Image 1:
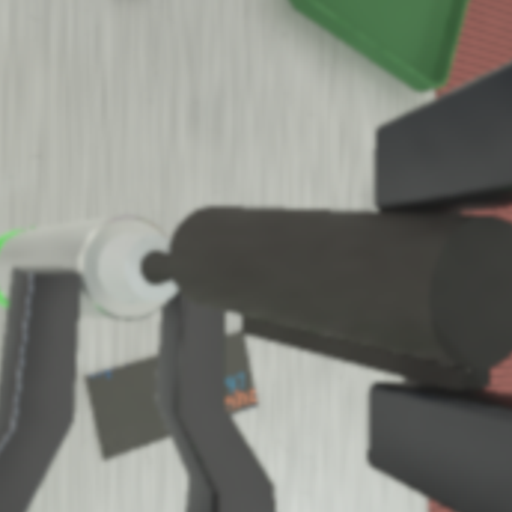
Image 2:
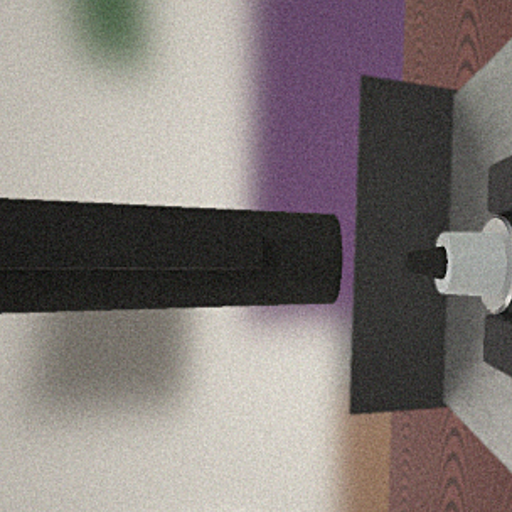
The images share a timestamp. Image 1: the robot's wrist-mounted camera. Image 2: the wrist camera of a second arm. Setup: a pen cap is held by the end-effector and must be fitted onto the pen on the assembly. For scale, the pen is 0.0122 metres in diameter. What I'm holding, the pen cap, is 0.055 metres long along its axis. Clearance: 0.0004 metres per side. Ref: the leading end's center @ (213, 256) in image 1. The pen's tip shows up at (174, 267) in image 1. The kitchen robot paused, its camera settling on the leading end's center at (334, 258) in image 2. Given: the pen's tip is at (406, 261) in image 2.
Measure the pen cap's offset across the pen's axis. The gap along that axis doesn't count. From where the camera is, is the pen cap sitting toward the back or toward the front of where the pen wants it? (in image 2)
back
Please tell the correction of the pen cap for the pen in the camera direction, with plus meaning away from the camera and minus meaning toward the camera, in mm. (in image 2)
-1.5 mm
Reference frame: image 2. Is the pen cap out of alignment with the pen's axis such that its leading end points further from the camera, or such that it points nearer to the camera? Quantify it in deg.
Further, 5°
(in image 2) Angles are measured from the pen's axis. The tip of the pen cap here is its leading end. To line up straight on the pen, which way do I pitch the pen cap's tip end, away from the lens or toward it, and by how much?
Toward the lens, 5°
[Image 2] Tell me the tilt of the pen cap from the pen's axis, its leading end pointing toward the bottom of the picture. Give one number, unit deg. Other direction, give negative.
-1
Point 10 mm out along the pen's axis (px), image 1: (205, 266)
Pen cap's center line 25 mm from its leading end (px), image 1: (308, 269)
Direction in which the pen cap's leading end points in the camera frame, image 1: [-0.60, -0.11, 0.80]
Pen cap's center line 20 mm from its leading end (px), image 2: (199, 257)
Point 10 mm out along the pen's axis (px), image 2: (348, 260)
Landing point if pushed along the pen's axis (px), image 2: (404, 260)
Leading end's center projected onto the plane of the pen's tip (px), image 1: (175, 258)
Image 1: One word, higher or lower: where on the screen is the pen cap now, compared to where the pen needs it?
higher
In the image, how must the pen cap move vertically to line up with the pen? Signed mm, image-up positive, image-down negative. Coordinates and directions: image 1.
-1.5 mm
